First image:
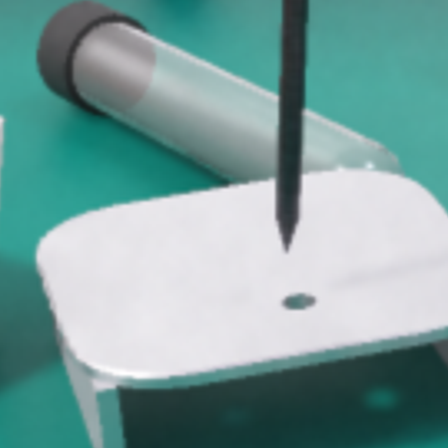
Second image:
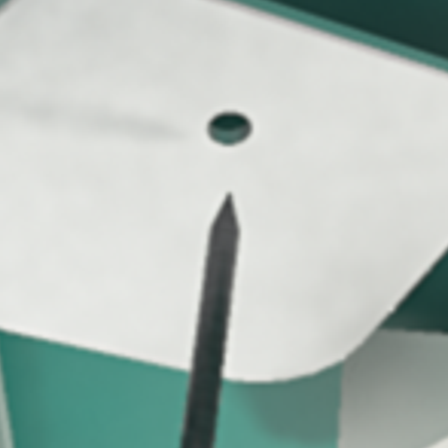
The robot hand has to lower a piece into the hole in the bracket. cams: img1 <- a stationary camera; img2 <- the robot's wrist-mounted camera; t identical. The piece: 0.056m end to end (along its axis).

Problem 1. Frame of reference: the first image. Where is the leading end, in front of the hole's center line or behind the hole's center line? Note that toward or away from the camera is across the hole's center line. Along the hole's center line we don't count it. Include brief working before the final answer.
The first image: leading end at (286, 252), hole at (298, 301)
The second image: leading end at (229, 193), hole at (229, 128)
Let g be the gap along the axis, d the offset away from the first image's camera, and s the offset to the right in the first image
s ≈ -1.3 mm
In the first image it looks 7.3 mm out along the axis: 0.9 g + 0.44 d = 7.3
In the second image it looks -0.1 mm across the axis (right is positive): -0.6 d - 0.8 s = -0.1
Solving: g = 7.2 mm, d = 1.9 mm
Answer: Behind

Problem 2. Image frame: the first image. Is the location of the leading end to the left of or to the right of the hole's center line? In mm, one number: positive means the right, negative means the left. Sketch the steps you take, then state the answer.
Leading end at (286, 252), hole at (298, 301)
Gap along the axis ≈ 7.1 mm
Pushed straight in, it lands at (289, 296)
Its miss has a component of 8.7 px to the left
Scale that way ≈ 6.88 px/mm
Offset = 8.7 / 6.88 = 1.3 mm
Answer: -1.3

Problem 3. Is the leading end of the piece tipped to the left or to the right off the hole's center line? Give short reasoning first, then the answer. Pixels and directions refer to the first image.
Leading end at (286, 252)
30 mm back along its center line: (293, 46)
If it were straight, that would be at (271, 51)
The difference has a component of 22.6 px to the right
At about 7.35 px/mm, that's 22.6 / 7.35 = 3.1 mm
Its rear end leans asin(3.1 / 30) = 6° that way, so its leading end points to the left
Answer: Left

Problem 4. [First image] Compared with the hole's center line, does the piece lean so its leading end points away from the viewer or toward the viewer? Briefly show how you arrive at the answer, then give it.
If it were straight, the piece would be seen about 65° from end-on
It's seen about 69° from end-on
Its rear end leans 69 - 65 = 4° away from the viewer, so its leading end points toward the viewer
Answer: Toward

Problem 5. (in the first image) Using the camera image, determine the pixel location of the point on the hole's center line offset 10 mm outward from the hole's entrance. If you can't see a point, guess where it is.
(294, 239)

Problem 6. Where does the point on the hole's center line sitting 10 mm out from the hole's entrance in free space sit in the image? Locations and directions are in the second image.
(231, 199)

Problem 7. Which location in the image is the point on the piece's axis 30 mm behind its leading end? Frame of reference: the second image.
(200, 421)

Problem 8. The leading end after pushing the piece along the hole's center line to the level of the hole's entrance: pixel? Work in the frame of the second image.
(228, 144)
